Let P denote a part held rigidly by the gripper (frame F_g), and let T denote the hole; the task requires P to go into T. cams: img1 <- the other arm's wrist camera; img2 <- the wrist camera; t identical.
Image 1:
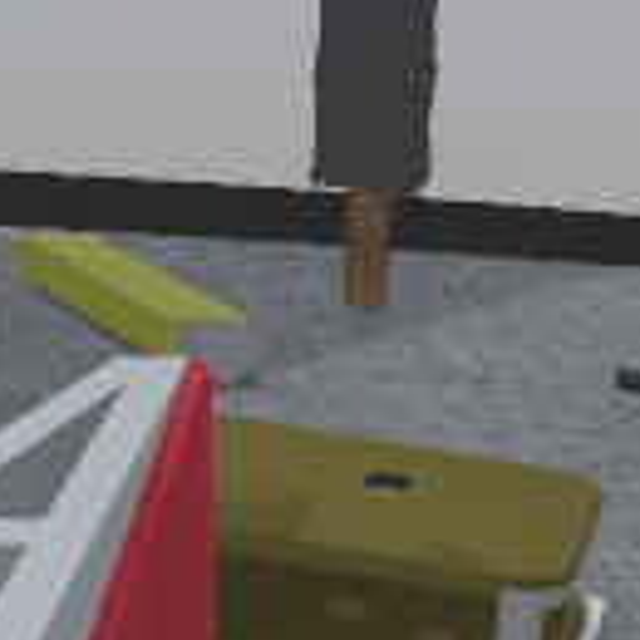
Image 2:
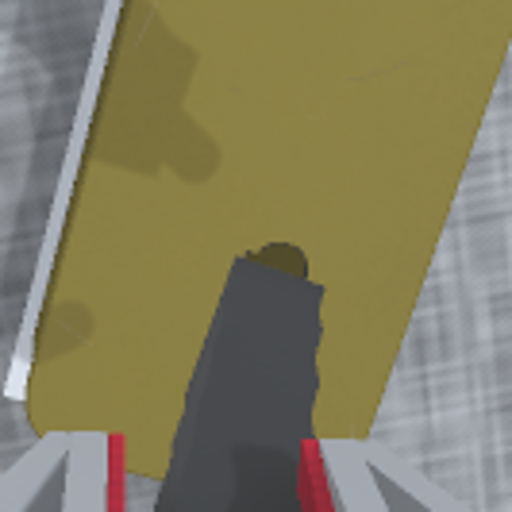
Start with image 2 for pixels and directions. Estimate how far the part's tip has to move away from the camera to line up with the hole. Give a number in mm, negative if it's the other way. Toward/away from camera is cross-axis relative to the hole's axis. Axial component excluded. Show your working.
Image 2: leading end at (263, 292), hole at (278, 270)
Image 1: leading end at (364, 305), hole at (387, 481)
Let g be the gap along the axis, d the offset away from image 2's camera, and s the offset to the right in image 2
s ≈ -1.8 mm
In image 2 it looks 1.5 mm out along the axis: 0.3 g + 0.95 d + 0.02 s = 1.5
In image 1 it looks 19.5 mm out along the axis: 0.93 g + 0.11 d + 0.34 s = 19.5
Solving: g = 22.3 mm, d = -5.4 mm
So: 5.4

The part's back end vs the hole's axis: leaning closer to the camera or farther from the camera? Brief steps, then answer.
Leading end at (263, 292)
30 mm back along its center line: (243, 399)
If it were straight, that would be at (288, 421)
The difference has a component of 30.2 px closer to the camera
At about 13.02 px/mm, that's 30.2 / 13.02 = 2.3 mm
Its back end leans asin(2.3 / 30) = 4° that way, so its leading end points farther from the camera
So: Closer

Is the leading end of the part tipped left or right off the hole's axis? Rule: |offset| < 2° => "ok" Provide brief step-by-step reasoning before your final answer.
Leading end at (263, 292)
30 mm back along its center line: (243, 399)
If it were straight, that would be at (288, 421)
The difference has a component of 38.6 px left
At about 14.1 px/mm, that's 38.6 / 14.1 = 2.7 mm
Its back end leans asin(2.7 / 30) = 5° that way, so its leading end points right
So: Right

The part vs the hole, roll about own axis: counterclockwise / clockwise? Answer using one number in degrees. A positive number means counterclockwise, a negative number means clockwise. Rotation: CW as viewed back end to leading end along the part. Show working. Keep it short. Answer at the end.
Across its leading end, its midline runs from (232, 281) to (293, 302)
Matched to the hole, that would run from (232, 283) to (293, 301)
So it's rolled about 3° clockwise
So: -3
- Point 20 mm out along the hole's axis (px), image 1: (404, 319)
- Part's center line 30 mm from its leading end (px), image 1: (376, 51)
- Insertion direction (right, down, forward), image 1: [-0.10, 0.92, 0.38]
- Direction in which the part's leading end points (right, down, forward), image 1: [-0.05, 0.87, 0.48]
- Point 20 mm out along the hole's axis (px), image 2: (294, 338)
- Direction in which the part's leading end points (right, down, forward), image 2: [0.15, -0.39, 0.91]
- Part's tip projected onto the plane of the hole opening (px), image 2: (249, 221)
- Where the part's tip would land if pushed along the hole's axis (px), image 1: (347, 488)
